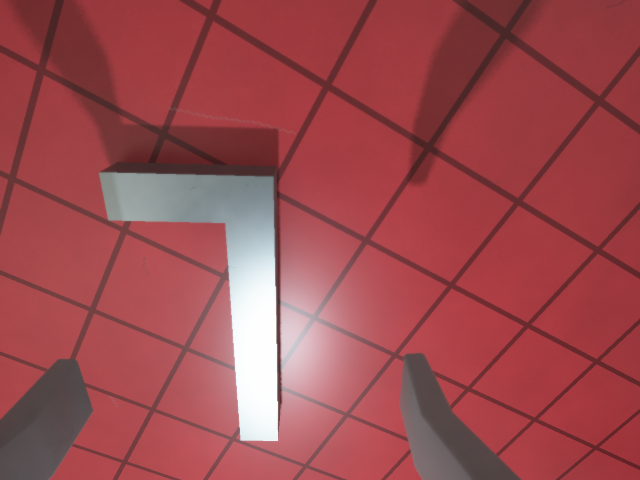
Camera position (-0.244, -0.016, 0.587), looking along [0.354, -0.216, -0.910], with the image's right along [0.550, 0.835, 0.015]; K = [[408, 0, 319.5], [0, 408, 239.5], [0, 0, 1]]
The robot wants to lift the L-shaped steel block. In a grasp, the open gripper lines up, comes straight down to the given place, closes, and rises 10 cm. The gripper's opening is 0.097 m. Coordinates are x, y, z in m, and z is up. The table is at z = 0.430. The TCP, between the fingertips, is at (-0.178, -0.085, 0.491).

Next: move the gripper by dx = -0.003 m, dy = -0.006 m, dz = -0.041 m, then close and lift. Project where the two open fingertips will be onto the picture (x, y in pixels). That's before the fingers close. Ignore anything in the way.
(121, 313) and (364, 309)

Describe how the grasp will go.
The fingers miss it, and close on air.

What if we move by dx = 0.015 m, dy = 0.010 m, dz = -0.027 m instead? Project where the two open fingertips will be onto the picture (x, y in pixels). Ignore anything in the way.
(171, 347) and (430, 343)
